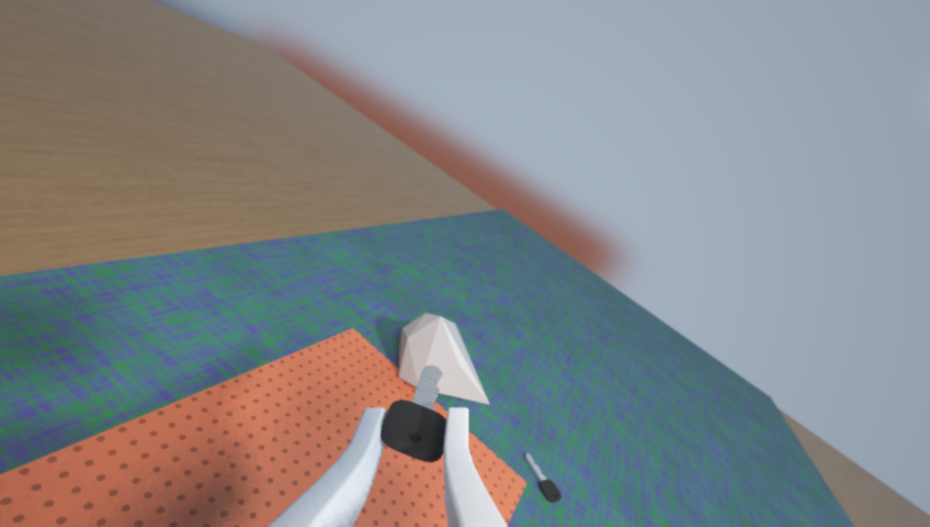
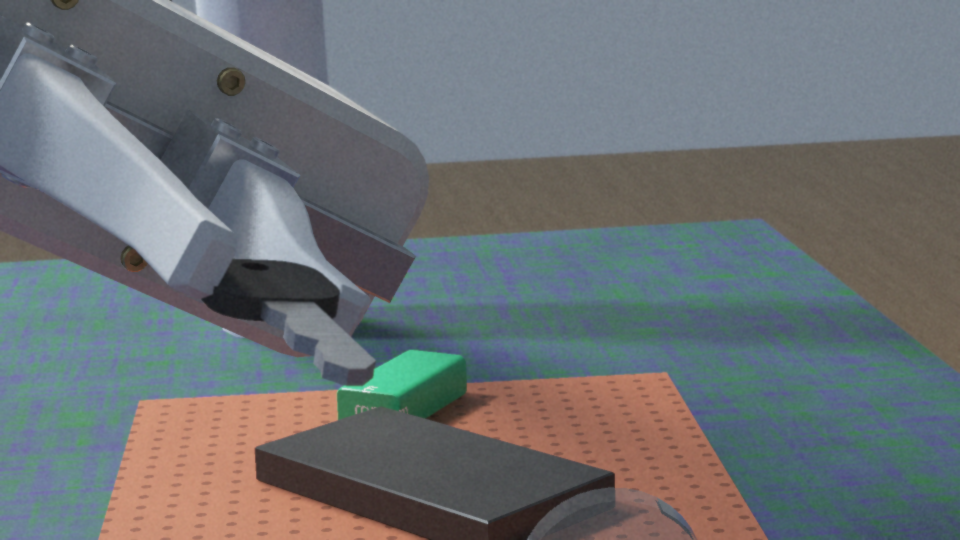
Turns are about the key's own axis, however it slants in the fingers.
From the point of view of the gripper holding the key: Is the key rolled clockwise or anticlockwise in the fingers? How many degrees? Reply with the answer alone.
clockwise, 22.7 degrees
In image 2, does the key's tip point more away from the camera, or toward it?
toward
